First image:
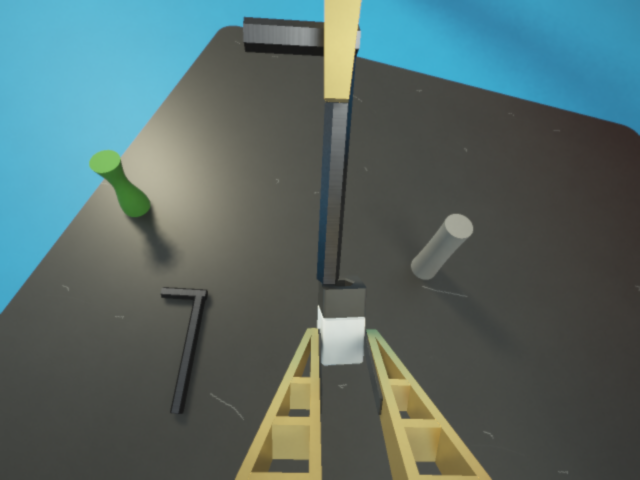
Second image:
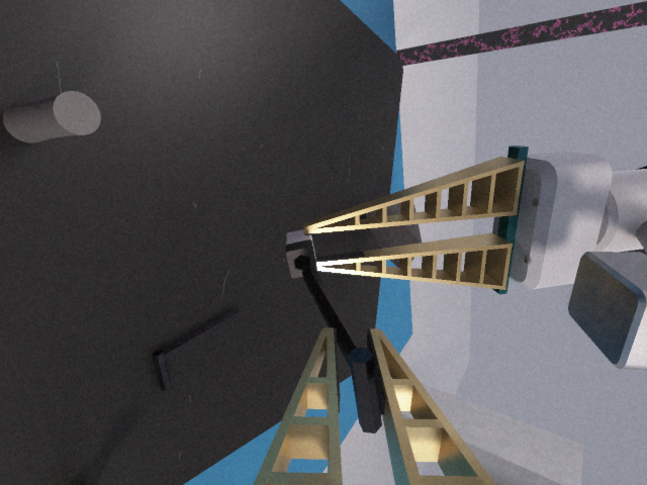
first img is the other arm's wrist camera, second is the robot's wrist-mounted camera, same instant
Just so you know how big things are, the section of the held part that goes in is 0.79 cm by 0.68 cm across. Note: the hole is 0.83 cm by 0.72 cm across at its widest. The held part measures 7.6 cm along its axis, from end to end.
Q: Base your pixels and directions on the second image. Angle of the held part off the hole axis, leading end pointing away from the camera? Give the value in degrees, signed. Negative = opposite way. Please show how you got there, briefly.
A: Leading end at [308, 273]
50 mm back along its center line: [339, 326]
If it were straight, that would be at [315, 333]
The difference has a component of 2.5 px toward the camera
At about 2.27 px/mm, that's 2.5 / 2.27 = 1.1 mm
Its tail end leans asin(1.1 / 50) = 1° that way, so its leading end points away from the camera
So: 1
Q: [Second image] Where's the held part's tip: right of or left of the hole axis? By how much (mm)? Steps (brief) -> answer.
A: Leading end at [308, 273], hole at [302, 262]
Gap along the axis ≈ 1.8 mm
Pushed straight in, it lands at [308, 271]
Its miss has a component of 5.8 px right
Scale that way ≈ 1.99 px/mm
Offset = 5.8 / 1.99 = 2.9 mm
So: right, 2.9 mm
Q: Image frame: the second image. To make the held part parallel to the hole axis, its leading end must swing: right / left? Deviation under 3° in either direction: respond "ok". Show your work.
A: Leading end at [308, 273]
50 mm back along its center line: [339, 326]
If it were straight, that would be at [315, 333]
The difference has a component of 25.1 px right
At about 2.7 px/mm, that's 25.1 / 2.7 = 9.3 mm
Its tail end leans asin(9.3 / 50) = 11° that way, so its leading end points left
So: right
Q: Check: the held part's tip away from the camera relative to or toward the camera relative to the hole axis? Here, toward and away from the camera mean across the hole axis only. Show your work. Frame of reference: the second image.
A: The second image: leading end at [308, 273], hole at [302, 262]
The first image: leading end at [327, 280], hole at [341, 282]
Let g be the gap along the axis, d the offset away from the second image's camera, and s the offset to the right in the second image
s ≈ 2.9 mm
In the second image it looks 5.4 mm out along the axis: 0.42 g + 0.91 d - 0.02 s = 5.4
In the first image it looks 0.5 mm out along the axis: 0.94 g - 0.03 d - 0.34 s = 0.5
Solving: g = 1.7 mm, d = 5.2 mm
So: away
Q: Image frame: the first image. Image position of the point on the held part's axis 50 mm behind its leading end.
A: [337, 129]
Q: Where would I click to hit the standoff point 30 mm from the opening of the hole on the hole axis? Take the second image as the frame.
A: [304, 292]
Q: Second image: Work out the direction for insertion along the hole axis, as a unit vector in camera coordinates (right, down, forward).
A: [-0.07, -0.36, 0.93]
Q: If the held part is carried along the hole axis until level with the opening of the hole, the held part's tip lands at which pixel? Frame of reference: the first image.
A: [327, 284]
